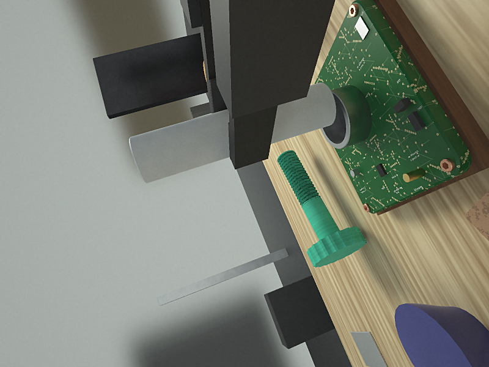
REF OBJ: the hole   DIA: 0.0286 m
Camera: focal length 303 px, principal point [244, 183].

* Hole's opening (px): [332, 120]
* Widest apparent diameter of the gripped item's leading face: 44 px
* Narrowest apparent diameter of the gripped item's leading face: 21 px
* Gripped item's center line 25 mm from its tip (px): [285, 116]
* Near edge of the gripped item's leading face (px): [334, 100]
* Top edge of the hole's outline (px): [326, 97]
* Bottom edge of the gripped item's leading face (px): [329, 125]
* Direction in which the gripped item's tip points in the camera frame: [0.93, -0.31, 0.17]
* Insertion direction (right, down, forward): [0.93, -0.31, 0.17]
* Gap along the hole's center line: 2.8 mm
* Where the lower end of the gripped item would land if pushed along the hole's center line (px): [328, 103]
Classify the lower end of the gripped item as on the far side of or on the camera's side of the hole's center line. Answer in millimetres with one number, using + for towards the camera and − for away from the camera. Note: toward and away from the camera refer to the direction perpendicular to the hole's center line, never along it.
0.8
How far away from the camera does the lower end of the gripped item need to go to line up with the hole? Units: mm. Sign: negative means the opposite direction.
0.8
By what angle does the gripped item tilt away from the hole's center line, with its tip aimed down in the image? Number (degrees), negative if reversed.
0
